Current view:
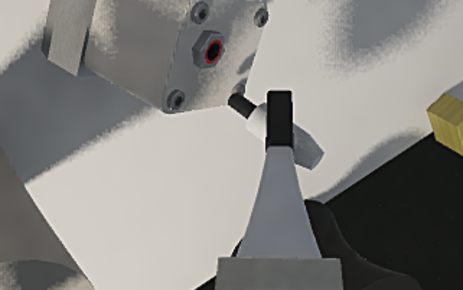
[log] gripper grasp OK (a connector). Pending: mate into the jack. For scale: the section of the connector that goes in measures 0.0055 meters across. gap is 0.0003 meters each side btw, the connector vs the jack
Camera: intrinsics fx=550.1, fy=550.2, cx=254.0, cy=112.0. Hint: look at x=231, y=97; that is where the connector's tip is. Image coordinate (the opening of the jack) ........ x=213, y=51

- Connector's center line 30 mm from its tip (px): x=301, y=149
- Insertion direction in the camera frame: [-0.79, -0.41, 0.46]
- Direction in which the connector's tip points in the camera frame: [-0.76, -0.56, 0.33]
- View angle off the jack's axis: 56°
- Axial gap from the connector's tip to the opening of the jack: 3 mm
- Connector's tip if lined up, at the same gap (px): x=220, y=55
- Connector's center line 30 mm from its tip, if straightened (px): x=305, y=135
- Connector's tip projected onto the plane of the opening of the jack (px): x=225, y=94
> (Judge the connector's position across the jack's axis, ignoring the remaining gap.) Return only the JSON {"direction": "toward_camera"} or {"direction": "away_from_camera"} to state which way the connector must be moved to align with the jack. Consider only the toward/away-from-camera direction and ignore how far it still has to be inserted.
{"direction": "toward_camera"}
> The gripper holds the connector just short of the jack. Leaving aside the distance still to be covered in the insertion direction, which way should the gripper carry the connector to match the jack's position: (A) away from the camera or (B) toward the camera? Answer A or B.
B
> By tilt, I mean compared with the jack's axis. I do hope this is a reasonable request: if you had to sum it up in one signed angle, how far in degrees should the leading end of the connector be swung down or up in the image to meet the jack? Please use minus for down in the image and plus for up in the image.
-9°
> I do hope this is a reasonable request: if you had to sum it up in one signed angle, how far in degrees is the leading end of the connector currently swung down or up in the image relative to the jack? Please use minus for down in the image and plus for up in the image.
+9°
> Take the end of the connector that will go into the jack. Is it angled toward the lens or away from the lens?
Toward the lens
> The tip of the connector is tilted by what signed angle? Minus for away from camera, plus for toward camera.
+7°
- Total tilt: 11°
